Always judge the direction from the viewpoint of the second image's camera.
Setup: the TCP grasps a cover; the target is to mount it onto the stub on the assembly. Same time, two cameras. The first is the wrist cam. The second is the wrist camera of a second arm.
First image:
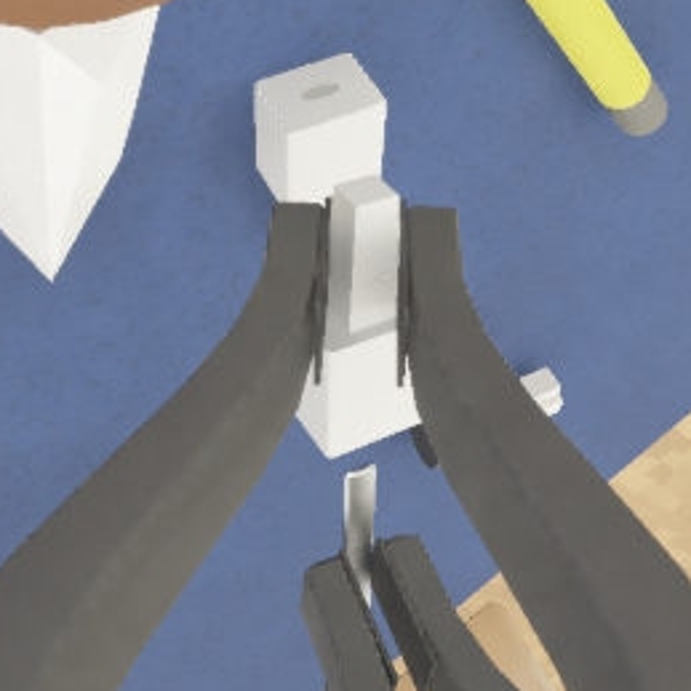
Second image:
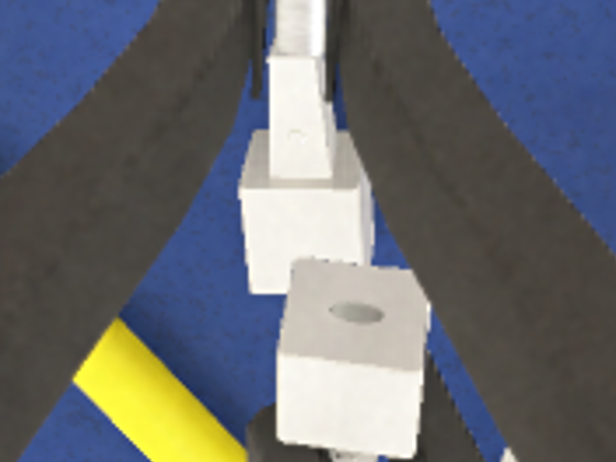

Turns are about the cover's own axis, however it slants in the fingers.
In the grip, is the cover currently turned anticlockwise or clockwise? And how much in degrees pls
31 degrees clockwise
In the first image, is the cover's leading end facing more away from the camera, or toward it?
away
